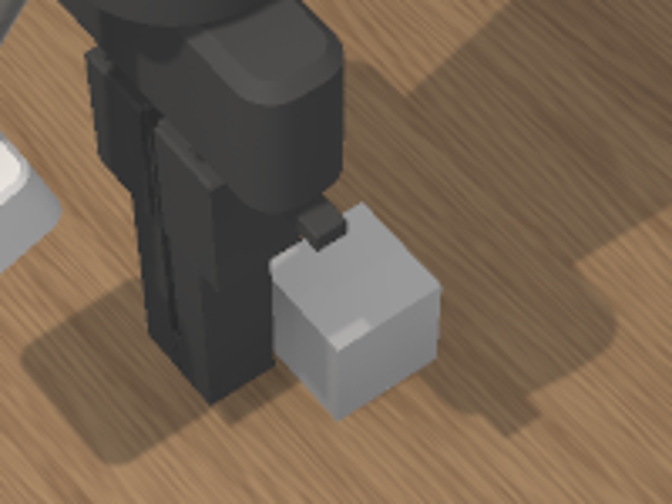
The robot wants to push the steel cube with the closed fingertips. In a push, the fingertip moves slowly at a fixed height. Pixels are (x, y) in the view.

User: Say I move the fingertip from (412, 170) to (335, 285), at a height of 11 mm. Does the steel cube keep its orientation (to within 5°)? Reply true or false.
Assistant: false
